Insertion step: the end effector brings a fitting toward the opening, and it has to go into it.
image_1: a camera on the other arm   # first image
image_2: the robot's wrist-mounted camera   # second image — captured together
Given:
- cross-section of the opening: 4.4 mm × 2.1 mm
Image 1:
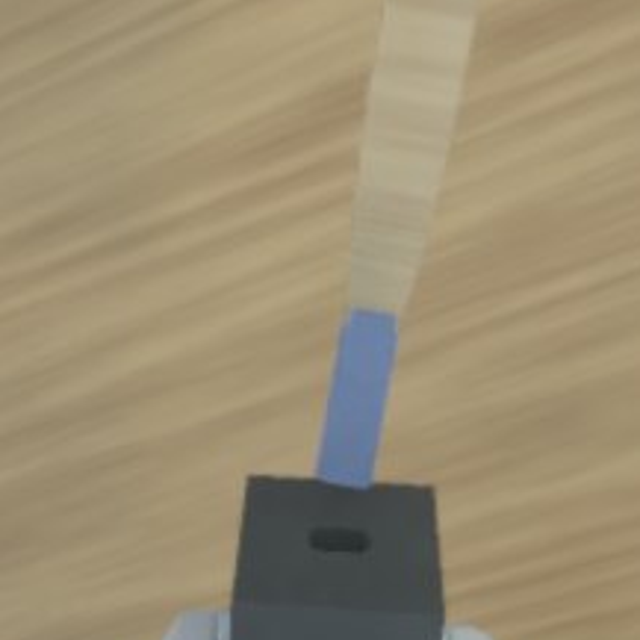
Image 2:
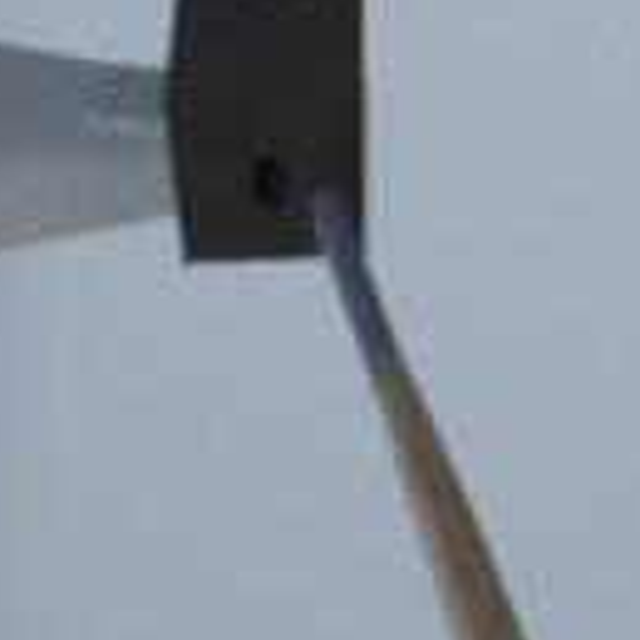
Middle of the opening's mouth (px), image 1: (339, 539)
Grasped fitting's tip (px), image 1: (343, 479)
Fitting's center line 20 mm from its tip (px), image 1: (393, 201)
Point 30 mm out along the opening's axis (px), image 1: (363, 141)
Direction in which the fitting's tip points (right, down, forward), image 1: [-0.17, 0.98, 0.06]
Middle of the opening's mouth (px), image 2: (269, 183)
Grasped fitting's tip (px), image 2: (326, 207)
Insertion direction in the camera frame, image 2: [-0.10, -0.61, 0.79]
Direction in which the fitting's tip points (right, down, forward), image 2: [-0.38, -0.67, 0.64]
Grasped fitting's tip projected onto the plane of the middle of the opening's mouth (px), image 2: (326, 182)
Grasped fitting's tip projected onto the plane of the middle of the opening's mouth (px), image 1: (341, 502)

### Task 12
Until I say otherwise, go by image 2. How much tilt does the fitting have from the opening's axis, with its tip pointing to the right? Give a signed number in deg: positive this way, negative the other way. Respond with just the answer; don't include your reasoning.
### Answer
-17

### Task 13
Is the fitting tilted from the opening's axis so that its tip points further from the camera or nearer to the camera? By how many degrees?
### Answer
6° nearer

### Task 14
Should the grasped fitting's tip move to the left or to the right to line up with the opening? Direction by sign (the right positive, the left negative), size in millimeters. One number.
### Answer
-3.4
